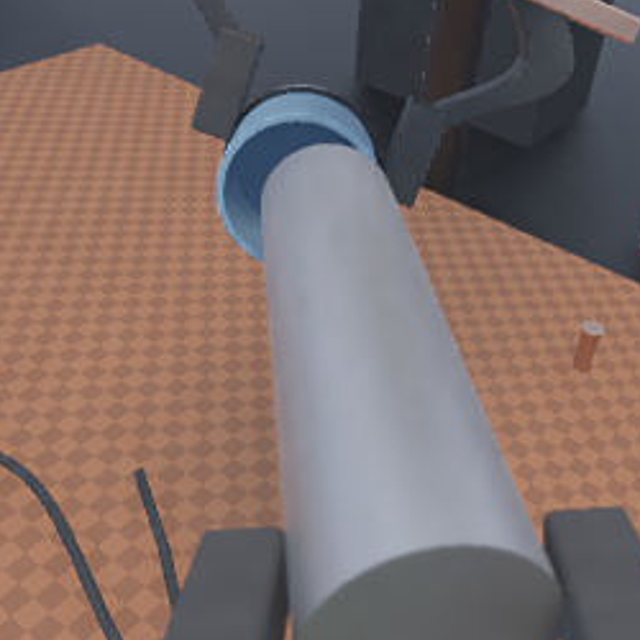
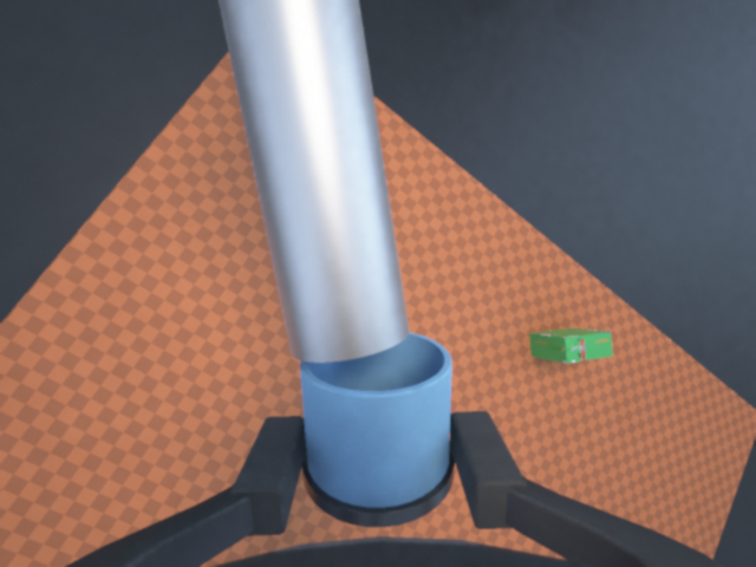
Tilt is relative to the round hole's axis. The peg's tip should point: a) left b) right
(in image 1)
b

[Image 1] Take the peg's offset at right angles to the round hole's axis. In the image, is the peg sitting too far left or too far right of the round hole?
Right

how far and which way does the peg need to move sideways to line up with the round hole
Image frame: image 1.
6.3 mm left

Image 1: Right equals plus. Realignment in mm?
-6.3 mm

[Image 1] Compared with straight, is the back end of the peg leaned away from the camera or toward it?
Away from the camera
